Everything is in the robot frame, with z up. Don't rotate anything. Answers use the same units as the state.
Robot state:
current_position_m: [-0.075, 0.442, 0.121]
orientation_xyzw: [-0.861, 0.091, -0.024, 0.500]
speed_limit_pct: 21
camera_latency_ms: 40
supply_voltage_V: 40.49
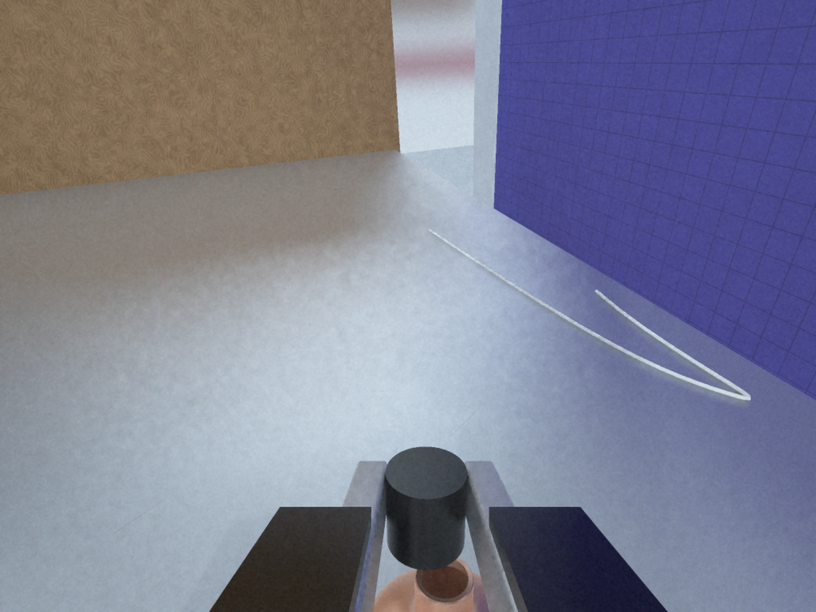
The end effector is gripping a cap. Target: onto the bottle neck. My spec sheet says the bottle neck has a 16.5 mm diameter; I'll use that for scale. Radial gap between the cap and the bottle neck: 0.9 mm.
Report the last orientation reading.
[-0.861, 0.091, -0.024, 0.500]

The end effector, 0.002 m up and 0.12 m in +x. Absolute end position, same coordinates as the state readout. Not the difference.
[0.045, 0.442, 0.123]
